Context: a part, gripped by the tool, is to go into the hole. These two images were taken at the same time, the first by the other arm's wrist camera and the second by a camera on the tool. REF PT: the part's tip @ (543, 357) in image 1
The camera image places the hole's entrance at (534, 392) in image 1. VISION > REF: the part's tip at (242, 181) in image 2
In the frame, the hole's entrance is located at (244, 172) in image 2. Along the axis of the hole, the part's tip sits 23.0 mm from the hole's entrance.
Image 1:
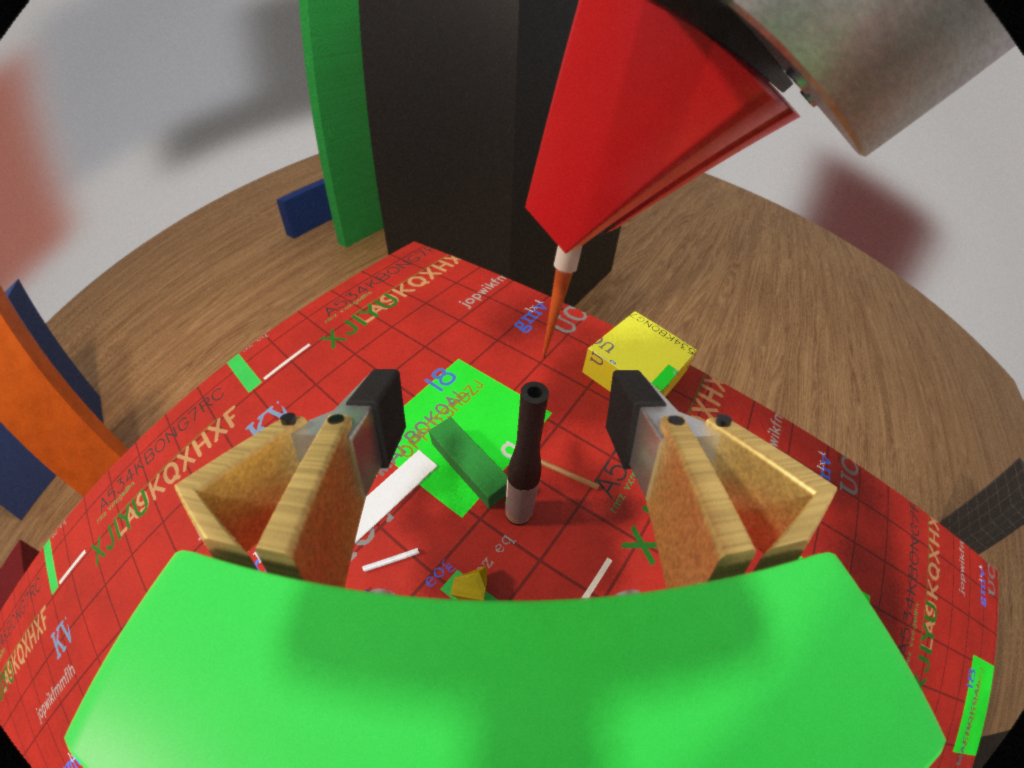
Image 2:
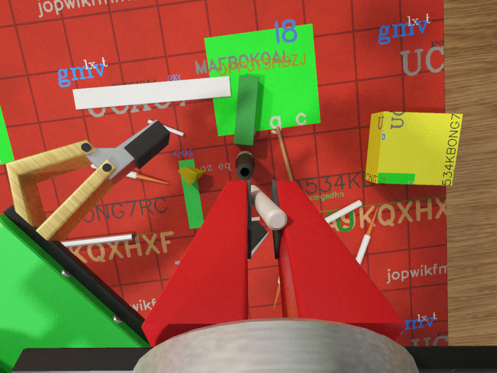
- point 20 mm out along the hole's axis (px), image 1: (538, 357)
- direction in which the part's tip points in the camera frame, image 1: [-0.13, 0.72, 0.68]
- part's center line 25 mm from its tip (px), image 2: (248, 188)
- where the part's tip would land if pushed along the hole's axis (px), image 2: (242, 176)
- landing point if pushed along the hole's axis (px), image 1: (538, 397)

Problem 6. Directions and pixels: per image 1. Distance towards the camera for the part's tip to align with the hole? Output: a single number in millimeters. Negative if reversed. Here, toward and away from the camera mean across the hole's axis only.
-3

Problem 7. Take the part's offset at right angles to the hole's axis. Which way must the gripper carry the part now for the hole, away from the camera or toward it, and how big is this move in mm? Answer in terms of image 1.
Away from the camera, 3 mm.
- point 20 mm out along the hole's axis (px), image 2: (244, 175)

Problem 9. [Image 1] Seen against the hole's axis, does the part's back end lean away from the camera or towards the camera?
away

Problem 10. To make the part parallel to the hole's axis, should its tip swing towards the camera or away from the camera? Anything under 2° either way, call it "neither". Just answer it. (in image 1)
away

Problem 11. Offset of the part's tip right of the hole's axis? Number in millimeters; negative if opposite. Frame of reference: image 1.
2

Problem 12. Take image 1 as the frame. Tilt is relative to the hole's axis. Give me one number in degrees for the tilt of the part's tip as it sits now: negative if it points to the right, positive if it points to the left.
+5°
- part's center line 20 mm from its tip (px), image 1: (554, 311)

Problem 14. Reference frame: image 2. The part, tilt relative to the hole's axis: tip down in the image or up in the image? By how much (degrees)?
0°
